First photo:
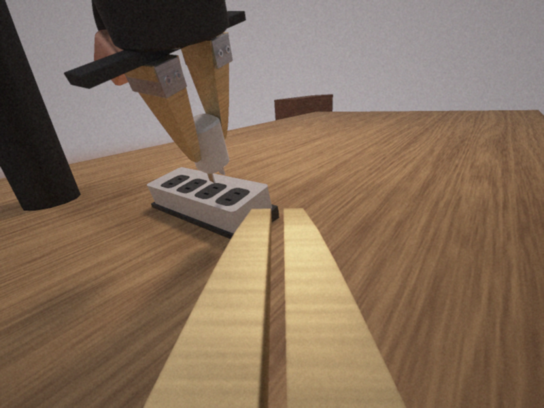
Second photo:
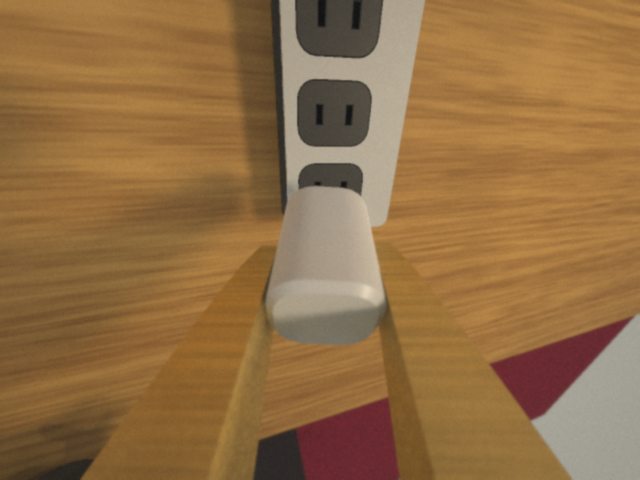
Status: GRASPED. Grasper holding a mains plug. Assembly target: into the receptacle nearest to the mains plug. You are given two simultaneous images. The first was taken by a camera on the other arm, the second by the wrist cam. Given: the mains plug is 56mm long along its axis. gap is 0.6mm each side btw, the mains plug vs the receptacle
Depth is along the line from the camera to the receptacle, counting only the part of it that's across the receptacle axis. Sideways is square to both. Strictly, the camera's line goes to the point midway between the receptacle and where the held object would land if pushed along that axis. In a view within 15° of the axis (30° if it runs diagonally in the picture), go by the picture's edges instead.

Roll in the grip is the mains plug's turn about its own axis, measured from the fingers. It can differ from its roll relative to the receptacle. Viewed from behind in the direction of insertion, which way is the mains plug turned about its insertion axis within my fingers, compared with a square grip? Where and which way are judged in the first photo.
Clockwise

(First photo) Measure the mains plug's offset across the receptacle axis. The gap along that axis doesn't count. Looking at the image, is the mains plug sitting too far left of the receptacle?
Yes

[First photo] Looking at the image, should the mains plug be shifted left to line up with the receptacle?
No

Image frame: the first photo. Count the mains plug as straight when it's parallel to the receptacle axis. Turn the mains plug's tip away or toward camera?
toward
